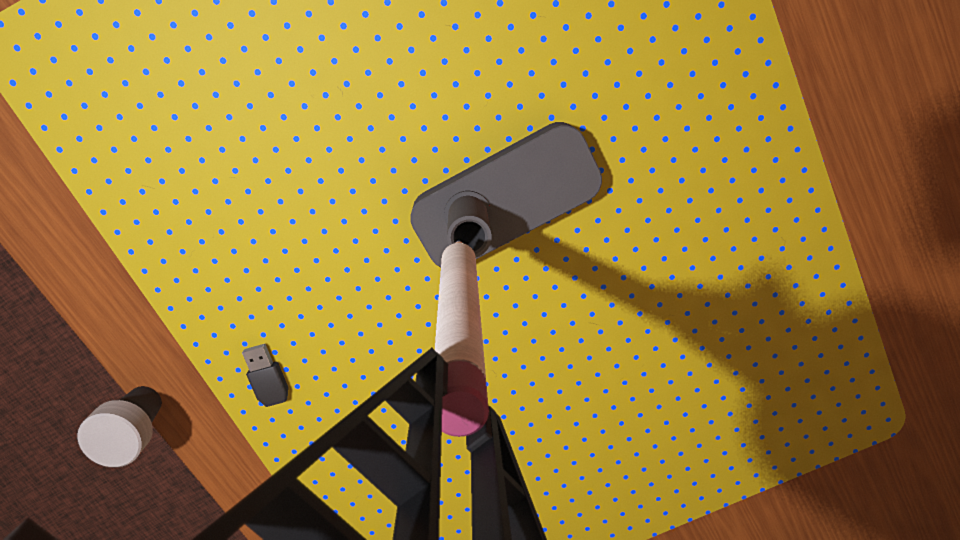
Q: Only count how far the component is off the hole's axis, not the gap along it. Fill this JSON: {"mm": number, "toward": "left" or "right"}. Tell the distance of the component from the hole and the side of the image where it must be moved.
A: {"mm": 4.5, "toward": "right"}
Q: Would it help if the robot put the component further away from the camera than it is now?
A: No
